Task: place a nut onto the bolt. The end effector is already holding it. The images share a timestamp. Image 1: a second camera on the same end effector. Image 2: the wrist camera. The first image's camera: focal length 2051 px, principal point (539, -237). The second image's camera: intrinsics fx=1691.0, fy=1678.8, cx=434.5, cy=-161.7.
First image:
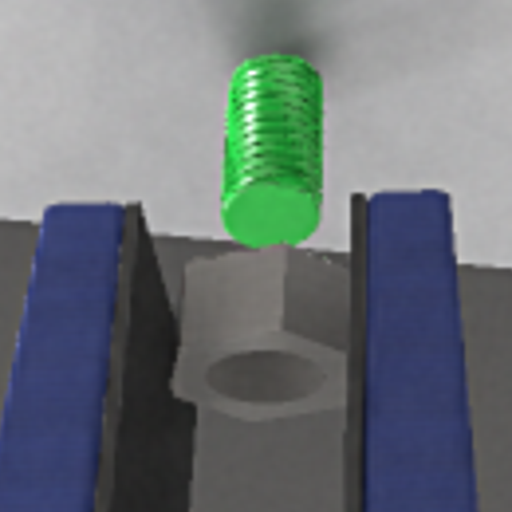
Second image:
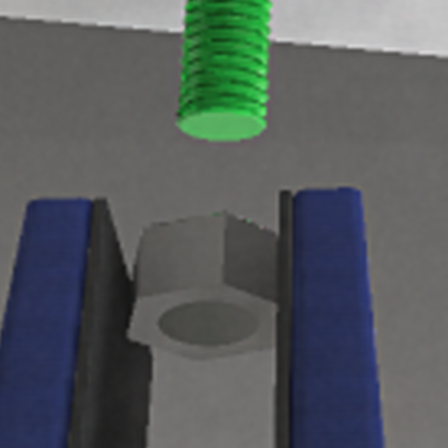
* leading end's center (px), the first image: (270, 288)
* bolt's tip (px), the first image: (271, 218)
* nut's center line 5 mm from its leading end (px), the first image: (266, 375)
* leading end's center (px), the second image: (212, 250)
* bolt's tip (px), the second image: (221, 126)
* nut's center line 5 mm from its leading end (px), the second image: (208, 322)
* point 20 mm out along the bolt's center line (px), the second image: (202, 445)
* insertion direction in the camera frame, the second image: [-0.01, -0.87, 0.49]
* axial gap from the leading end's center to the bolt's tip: 7.5 mm
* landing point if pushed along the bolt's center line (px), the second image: (219, 140)
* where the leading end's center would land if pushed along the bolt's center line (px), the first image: (274, 185)
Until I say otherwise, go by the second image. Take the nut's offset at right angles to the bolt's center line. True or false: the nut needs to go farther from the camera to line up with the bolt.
False
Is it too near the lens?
No
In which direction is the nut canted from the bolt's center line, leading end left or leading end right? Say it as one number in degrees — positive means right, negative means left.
0
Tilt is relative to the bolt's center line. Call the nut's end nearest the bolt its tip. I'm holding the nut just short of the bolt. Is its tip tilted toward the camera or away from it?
Away from the camera.
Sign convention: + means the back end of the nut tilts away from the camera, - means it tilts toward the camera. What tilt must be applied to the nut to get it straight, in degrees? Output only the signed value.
+13
